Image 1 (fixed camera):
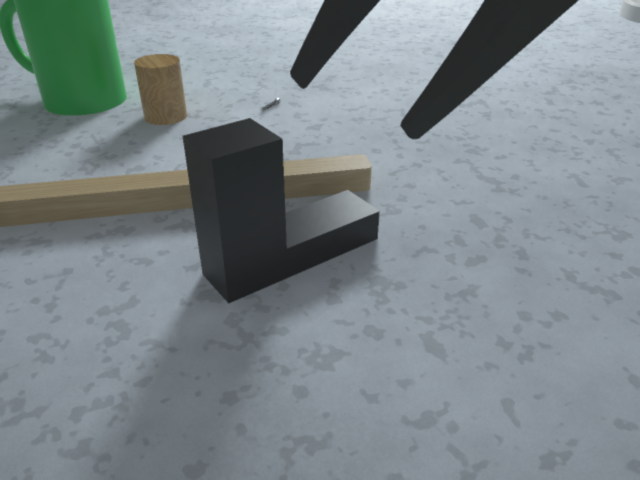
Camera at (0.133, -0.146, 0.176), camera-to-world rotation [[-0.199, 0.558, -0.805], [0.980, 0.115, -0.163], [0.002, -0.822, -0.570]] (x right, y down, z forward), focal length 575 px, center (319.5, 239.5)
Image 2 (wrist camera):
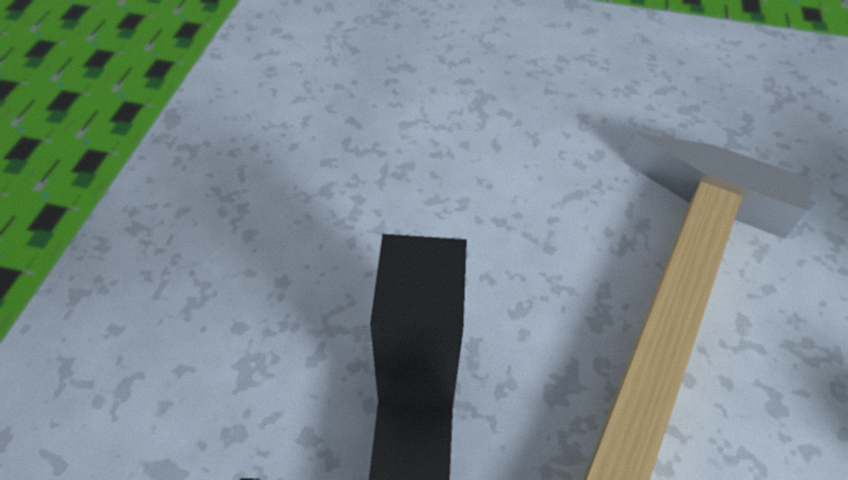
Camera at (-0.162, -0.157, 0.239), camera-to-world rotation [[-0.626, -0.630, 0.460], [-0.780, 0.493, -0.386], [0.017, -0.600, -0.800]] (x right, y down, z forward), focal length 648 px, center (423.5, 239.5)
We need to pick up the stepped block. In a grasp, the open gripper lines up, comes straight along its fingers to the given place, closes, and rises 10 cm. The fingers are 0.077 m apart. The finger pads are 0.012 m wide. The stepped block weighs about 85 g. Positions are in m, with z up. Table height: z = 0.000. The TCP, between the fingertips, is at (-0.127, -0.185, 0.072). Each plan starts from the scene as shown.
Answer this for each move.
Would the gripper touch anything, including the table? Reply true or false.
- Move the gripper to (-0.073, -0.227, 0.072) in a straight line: false
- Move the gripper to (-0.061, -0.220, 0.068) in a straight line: false
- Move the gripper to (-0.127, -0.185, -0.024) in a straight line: true
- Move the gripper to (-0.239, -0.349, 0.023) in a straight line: true
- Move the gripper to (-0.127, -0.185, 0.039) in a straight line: false
